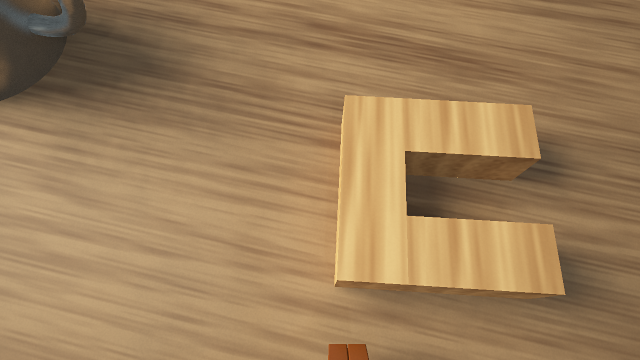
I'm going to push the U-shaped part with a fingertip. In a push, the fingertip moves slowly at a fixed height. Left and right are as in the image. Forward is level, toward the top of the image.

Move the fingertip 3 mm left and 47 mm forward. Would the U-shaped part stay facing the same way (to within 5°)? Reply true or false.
false

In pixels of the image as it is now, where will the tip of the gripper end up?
[335, 230]

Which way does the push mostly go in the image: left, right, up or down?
up
